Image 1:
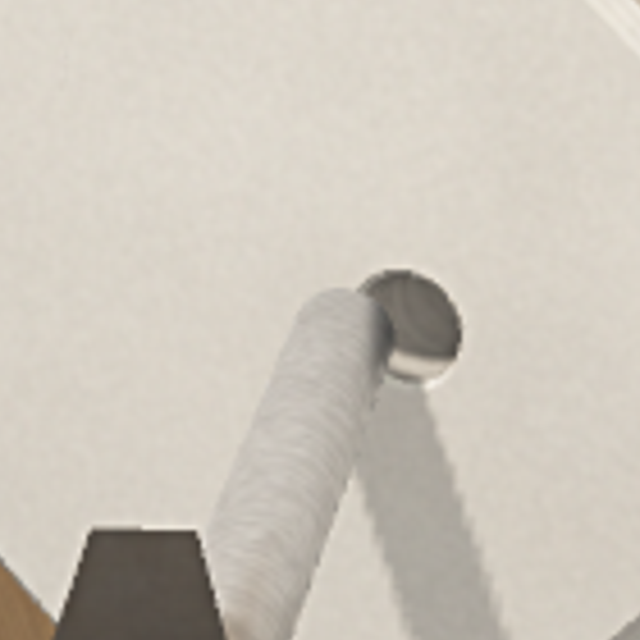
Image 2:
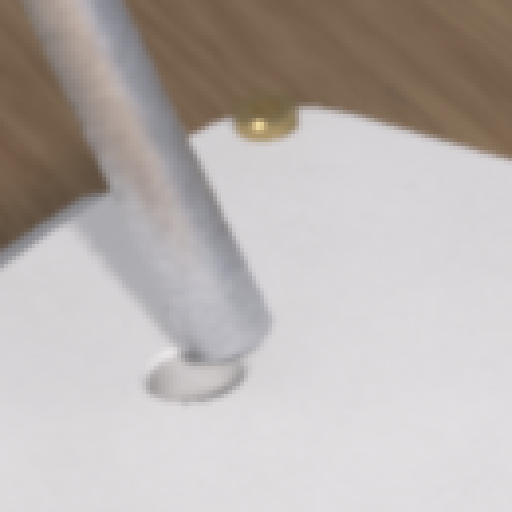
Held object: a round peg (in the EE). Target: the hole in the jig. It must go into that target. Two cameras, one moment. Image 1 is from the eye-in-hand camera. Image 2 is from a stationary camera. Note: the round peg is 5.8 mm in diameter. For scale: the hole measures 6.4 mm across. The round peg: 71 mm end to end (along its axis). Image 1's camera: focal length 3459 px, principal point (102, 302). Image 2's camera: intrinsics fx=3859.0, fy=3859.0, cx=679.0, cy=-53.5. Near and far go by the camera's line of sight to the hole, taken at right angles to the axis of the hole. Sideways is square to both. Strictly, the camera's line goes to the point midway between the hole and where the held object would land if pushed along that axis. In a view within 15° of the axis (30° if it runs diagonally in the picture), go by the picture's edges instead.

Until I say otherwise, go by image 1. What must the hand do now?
Swing the round peg's tail end 13.1 degrees up in the image and 9.9 degrees farther from the camera, pivoting on its tip. Shift the round peg 1.9 mm down in the image and 2.0 mm closer to the camera. Then slide it straight in.
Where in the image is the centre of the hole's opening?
(405, 330)
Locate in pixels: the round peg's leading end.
(345, 332)
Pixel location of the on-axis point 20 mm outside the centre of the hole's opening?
(244, 453)
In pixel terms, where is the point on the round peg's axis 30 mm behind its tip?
(248, 580)
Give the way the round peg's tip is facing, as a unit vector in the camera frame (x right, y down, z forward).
[0.22, -0.39, 0.90]
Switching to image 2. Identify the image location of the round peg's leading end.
(235, 343)
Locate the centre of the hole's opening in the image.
(195, 371)
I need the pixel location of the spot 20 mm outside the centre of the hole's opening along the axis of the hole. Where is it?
(159, 104)
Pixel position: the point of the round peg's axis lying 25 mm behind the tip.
(81, 20)
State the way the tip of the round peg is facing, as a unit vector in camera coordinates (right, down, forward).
[0.33, 0.85, 0.42]
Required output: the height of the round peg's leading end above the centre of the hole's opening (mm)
1.9 mm
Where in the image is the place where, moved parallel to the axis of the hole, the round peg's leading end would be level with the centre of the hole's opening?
(238, 367)
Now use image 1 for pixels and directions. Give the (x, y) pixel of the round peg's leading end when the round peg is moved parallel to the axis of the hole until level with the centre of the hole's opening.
(359, 321)
